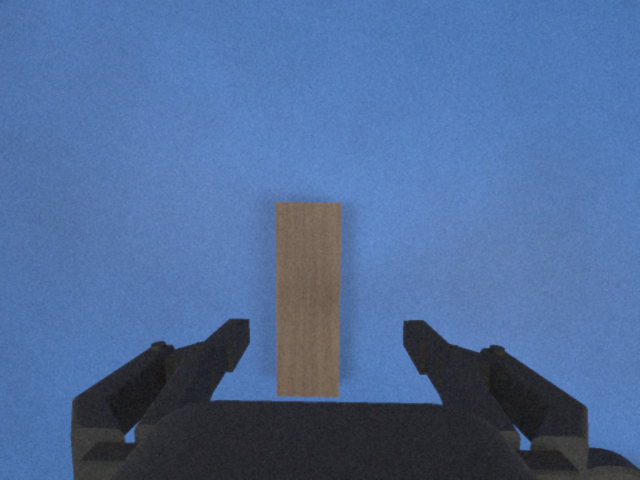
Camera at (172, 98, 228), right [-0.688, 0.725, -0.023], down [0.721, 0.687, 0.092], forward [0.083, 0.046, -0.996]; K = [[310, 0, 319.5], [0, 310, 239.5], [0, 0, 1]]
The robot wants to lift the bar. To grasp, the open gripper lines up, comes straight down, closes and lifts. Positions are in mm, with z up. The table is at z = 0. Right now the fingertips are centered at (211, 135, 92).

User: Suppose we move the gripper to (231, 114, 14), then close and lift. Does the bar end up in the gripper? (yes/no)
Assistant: no

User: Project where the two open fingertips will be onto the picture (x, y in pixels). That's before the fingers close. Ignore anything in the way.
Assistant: (236, 288) and (334, 289)

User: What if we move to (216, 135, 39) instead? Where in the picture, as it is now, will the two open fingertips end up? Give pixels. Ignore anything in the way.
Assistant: (266, 303) and (376, 303)

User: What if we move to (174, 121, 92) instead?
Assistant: (282, 250) and (439, 251)
